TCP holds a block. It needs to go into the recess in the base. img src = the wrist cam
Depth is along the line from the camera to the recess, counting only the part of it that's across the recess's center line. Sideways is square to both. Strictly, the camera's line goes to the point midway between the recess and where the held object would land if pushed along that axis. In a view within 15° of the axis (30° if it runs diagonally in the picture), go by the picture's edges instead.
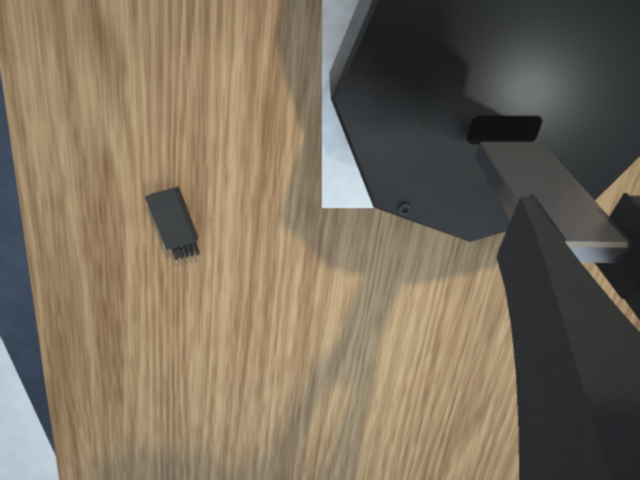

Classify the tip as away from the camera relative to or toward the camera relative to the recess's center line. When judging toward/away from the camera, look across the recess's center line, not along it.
away

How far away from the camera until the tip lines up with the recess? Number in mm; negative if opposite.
-1.2

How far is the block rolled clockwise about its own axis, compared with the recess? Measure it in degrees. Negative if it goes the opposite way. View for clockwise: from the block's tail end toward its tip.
-1

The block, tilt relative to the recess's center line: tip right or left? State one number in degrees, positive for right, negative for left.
3

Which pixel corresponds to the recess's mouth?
(504, 130)

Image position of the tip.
(507, 149)

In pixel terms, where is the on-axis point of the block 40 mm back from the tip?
(567, 232)

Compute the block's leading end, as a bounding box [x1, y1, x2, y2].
[477, 143, 538, 156]

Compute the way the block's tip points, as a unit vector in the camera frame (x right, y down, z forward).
[0.03, -0.64, 0.77]

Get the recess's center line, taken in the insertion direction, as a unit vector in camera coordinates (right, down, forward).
[0.00, -0.62, 0.79]

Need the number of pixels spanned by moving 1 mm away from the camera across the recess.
2.7

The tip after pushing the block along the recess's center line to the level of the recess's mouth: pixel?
(498, 139)
